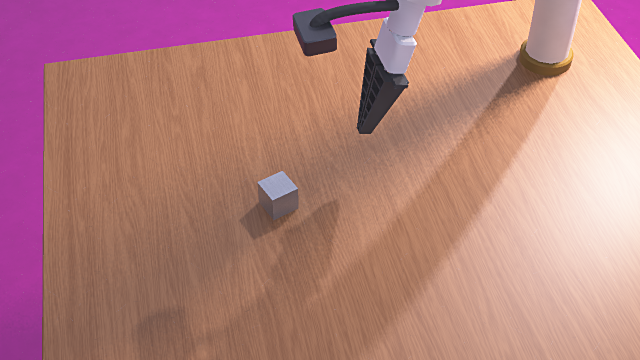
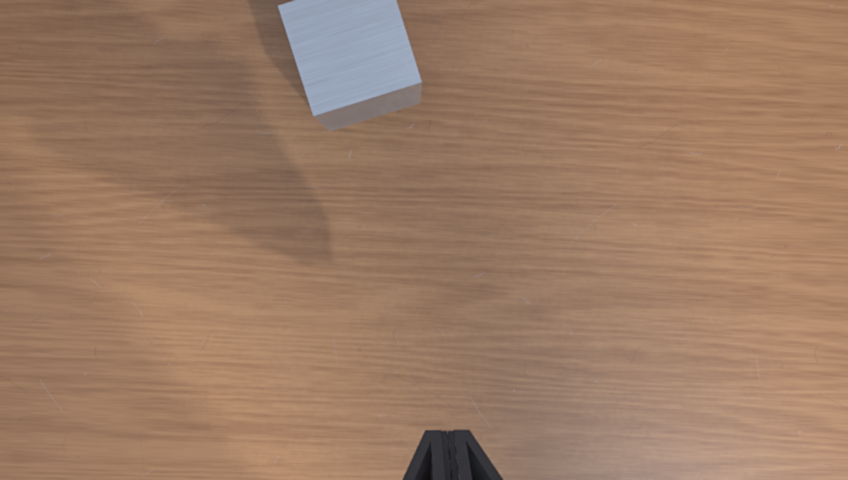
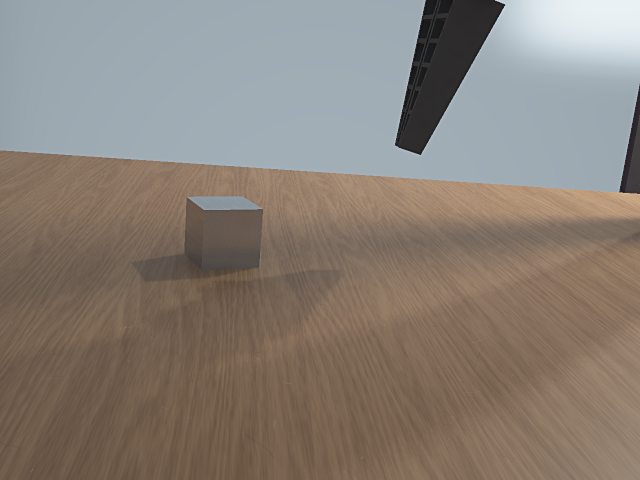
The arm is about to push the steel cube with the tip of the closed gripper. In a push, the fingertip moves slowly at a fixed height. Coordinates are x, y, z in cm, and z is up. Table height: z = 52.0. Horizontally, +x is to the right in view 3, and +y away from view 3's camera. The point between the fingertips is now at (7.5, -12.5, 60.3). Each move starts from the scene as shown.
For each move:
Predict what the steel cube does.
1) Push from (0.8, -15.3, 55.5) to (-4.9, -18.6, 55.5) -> It slides, and turns clockwise by about 30° (seen from above).
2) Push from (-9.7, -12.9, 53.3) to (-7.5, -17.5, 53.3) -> It slides, and turns counterclockwise by about 15° (seen from above).
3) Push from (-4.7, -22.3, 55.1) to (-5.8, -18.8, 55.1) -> It slides, and turns clockwise by about 15° (seen from above).
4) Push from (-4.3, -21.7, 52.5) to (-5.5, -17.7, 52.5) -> It slides along with almost no turn.
